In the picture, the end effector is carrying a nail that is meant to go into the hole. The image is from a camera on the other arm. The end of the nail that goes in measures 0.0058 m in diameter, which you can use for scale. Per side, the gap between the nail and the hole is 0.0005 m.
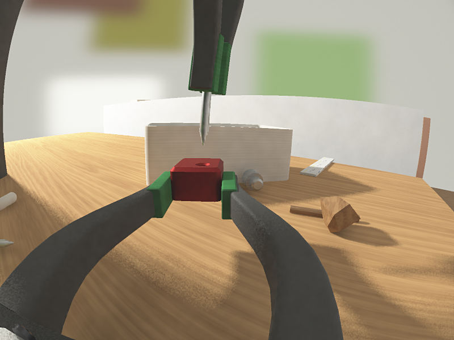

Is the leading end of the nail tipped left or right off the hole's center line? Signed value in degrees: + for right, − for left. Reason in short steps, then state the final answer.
Leading end at (203, 145)
30 mm back along its center line: (206, 97)
If it were straight, that would be at (202, 97)
The difference has a component of 3.8 px right
At about 1.62 px/mm, that's 3.8 / 1.62 = 2.3 mm
Its back end leans asin(2.3 / 30) = 4° that way, so its leading end points left
Answer: -4
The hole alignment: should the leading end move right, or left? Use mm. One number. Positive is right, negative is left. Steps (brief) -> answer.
Leading end at (203, 145), hole at (202, 164)
Gap along the axis ≈ 11.4 mm
Pushed straight in, it lands at (203, 163)
Its miss has a component of 1.0 px right
Scale that way ≈ 1.6 px/mm
Offset = 1.0 / 1.6 = 0.6 mm
Answer: -0.6
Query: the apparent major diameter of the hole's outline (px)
11 px
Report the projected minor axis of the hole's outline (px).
2 px
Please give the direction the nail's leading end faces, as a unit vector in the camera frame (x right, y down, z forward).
[-0.07, 0.99, 0.11]
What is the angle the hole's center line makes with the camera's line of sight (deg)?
78°
